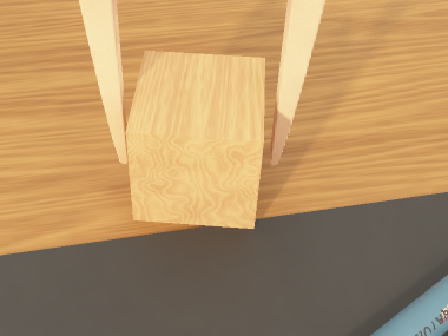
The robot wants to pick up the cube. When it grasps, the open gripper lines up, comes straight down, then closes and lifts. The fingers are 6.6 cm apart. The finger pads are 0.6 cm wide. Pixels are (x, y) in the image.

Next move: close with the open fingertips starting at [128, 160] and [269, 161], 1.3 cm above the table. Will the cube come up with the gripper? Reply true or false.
true
